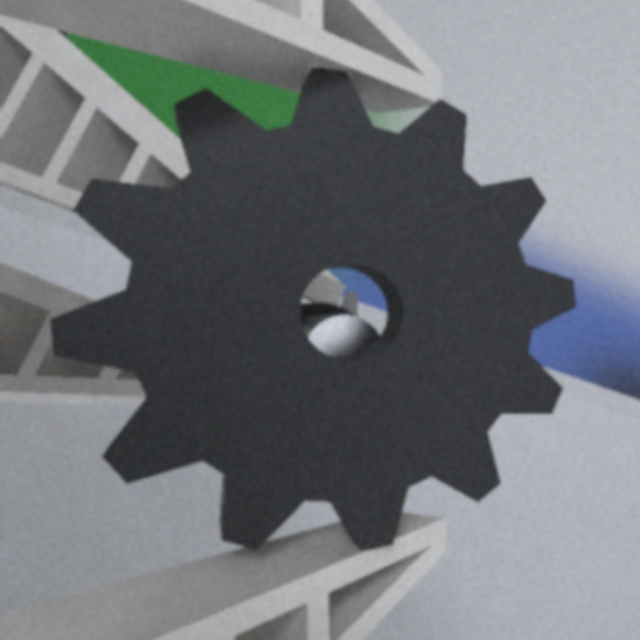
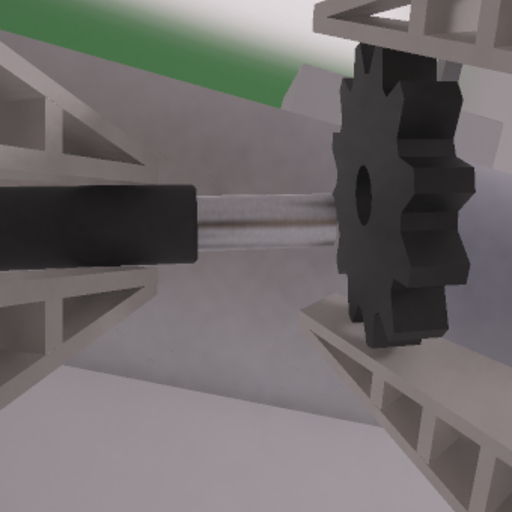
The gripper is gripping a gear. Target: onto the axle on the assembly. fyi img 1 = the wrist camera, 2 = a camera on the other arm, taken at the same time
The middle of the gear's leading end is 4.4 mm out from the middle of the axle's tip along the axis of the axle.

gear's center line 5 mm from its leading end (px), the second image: (395, 194)
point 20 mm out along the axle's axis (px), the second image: (454, 216)
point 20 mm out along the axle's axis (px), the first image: (382, 362)
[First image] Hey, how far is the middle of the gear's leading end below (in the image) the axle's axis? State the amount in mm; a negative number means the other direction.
-4.3
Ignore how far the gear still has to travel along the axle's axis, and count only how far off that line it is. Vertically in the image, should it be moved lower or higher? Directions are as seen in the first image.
Lower
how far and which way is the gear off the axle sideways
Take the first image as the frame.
1.1 mm left
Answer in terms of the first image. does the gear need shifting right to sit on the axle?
yes
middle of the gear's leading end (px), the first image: (340, 312)
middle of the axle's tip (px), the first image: (345, 352)
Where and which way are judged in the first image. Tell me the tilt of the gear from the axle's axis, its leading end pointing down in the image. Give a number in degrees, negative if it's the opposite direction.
0
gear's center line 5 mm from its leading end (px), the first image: (348, 312)
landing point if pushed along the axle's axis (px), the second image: (334, 195)
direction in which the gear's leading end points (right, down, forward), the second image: [-0.97, 0.03, -0.23]
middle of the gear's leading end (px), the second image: (363, 195)
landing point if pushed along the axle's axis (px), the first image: (334, 312)
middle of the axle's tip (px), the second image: (331, 220)
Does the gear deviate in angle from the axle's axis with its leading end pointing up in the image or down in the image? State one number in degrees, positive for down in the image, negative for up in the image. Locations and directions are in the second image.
0
